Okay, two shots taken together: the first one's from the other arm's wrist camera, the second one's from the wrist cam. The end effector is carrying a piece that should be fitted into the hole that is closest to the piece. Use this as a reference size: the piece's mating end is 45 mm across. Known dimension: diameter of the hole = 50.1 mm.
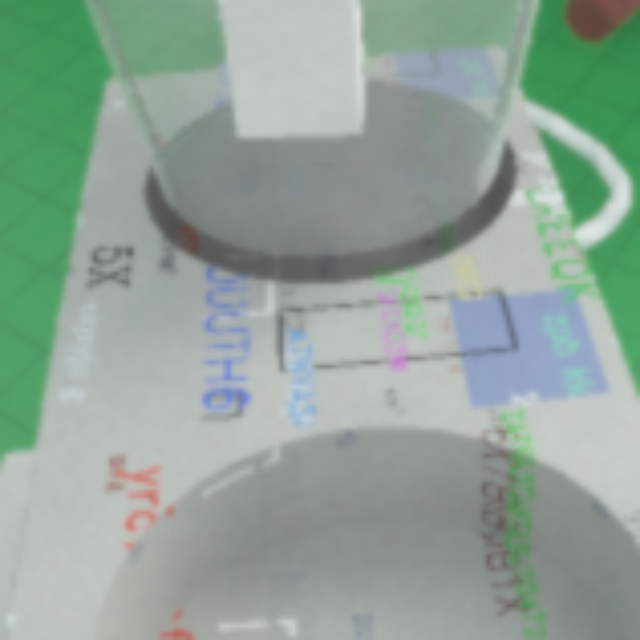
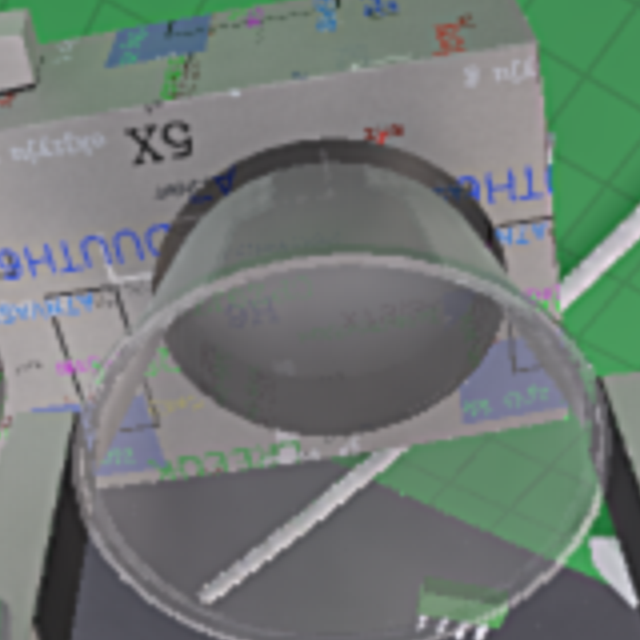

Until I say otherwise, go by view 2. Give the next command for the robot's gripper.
It's lined up and straight, so push it straight in.
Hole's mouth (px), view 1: (330, 168)
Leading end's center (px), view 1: (328, 155)
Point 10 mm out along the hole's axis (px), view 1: (325, 103)
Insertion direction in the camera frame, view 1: [0.06, 0.84, 0.54]
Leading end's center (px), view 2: (331, 307)
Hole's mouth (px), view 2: (330, 299)
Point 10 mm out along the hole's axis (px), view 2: (333, 340)
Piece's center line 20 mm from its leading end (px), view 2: (337, 396)
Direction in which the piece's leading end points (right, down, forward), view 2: [-0.06, -0.45, 0.89]
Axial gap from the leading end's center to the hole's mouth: 2 mm
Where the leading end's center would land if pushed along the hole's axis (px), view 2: (330, 298)
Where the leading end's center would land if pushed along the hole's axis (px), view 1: (329, 168)
